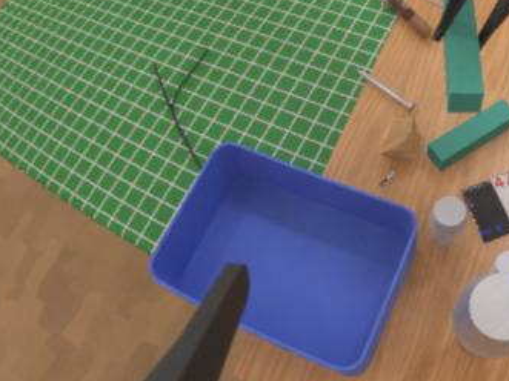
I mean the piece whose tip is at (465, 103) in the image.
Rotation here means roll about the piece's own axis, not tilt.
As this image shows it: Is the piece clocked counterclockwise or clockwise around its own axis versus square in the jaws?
counterclockwise
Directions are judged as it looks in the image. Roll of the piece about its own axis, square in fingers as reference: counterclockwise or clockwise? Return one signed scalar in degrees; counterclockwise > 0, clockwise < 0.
26
